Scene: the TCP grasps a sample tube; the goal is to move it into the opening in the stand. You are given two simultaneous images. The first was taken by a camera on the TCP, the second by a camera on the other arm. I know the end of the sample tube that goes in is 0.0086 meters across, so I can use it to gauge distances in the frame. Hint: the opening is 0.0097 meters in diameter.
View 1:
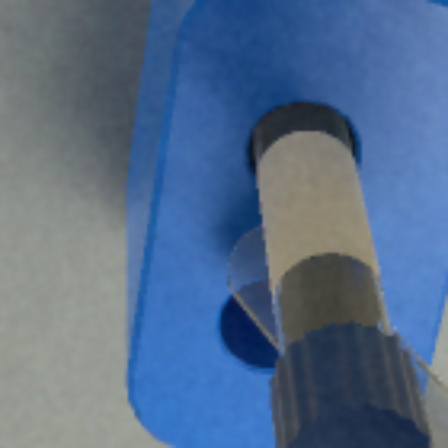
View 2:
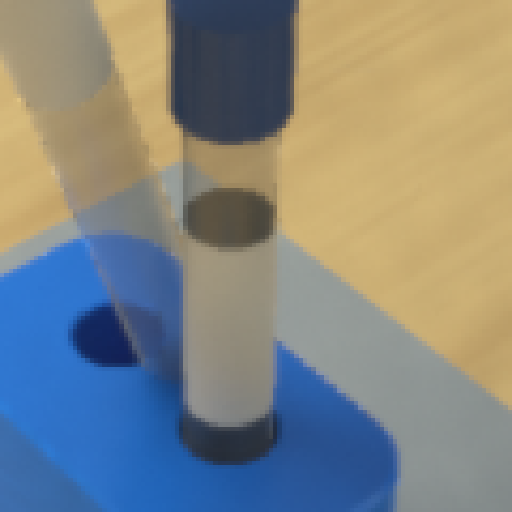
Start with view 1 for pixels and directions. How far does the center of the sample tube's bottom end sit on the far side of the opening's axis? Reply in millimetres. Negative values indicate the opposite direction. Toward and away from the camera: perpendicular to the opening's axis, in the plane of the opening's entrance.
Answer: -8.1

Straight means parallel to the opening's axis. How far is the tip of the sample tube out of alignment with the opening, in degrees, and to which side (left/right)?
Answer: 19 degrees, left

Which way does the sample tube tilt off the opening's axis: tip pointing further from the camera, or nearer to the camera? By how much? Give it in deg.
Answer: 1° nearer
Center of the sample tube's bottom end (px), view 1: [267, 262]
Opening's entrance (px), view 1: [272, 326]
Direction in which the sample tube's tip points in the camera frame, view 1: [-0.47, -0.47, 0.75]
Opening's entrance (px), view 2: [118, 332]
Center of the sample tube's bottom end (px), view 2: [179, 348]
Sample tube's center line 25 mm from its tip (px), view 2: [120, 205]
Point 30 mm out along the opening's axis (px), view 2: [108, 96]
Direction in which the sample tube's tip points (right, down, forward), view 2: [0.22, 0.45, 0.86]
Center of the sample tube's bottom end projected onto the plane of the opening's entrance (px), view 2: [180, 365]
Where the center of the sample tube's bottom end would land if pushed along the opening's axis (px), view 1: [266, 249]

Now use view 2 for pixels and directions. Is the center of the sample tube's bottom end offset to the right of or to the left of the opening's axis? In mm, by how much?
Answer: 6.2 mm right
